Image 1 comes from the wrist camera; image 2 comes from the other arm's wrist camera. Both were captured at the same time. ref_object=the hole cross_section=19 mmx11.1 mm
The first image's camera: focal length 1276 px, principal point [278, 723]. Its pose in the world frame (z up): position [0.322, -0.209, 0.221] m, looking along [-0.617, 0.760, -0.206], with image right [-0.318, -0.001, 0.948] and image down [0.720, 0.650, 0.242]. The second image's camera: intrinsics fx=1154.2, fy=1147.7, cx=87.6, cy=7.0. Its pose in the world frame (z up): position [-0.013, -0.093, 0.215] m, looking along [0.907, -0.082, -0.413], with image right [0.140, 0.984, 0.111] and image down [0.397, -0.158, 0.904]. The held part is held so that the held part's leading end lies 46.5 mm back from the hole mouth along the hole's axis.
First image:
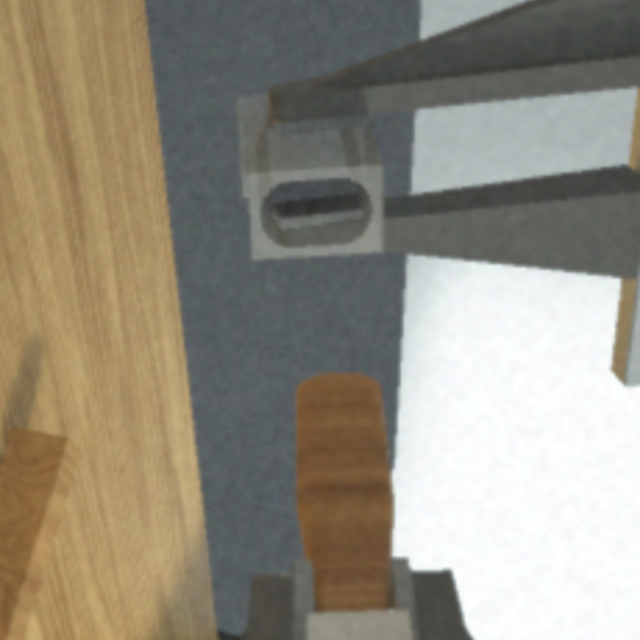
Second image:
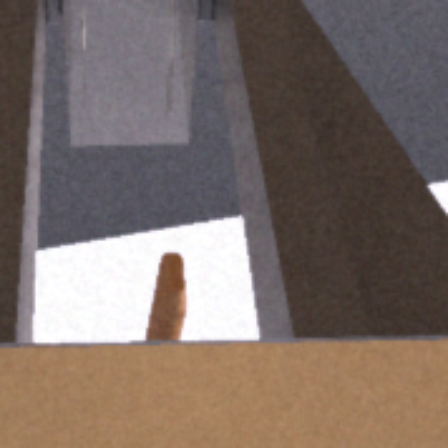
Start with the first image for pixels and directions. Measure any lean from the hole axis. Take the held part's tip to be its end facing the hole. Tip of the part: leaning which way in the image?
Right
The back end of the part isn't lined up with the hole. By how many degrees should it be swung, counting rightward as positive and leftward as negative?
+2°
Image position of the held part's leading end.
[337, 381]
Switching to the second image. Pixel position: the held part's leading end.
[176, 271]
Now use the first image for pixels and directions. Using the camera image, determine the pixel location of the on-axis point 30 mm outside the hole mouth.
[326, 284]
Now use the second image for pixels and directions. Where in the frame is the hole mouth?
[127, 76]
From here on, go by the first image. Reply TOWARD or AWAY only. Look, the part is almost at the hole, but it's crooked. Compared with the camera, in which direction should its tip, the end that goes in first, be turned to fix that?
TOWARD
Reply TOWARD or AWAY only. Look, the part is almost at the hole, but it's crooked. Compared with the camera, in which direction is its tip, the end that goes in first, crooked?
AWAY
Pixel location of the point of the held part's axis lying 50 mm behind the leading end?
[348, 550]
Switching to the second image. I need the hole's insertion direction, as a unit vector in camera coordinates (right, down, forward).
[-0.02, -0.70, -0.71]
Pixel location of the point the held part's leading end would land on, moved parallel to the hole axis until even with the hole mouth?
[187, 77]
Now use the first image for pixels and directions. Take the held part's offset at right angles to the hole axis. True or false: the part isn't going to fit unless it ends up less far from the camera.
True
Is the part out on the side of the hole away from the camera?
Yes
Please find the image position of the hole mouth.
[316, 213]
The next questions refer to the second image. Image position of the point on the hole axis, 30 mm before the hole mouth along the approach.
[127, 209]
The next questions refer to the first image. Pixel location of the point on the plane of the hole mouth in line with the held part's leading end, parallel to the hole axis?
[320, 258]
